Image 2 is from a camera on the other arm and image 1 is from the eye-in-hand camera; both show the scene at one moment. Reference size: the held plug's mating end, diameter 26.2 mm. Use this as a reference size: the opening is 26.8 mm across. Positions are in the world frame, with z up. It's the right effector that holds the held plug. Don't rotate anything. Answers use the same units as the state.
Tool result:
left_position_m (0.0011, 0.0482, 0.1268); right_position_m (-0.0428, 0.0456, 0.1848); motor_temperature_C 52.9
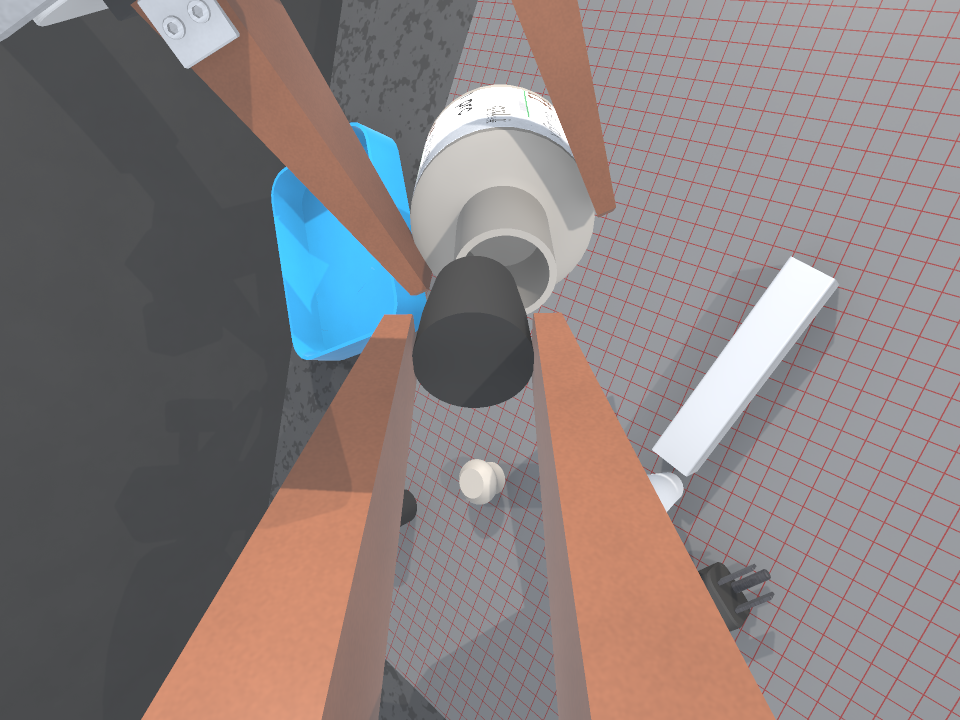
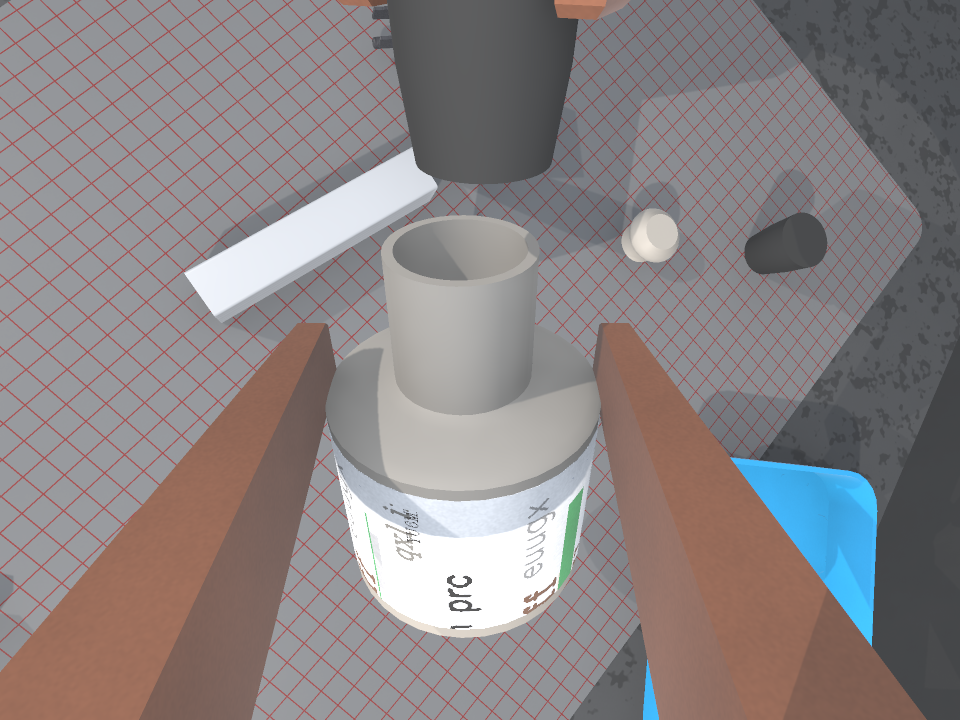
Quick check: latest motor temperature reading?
52.9 C
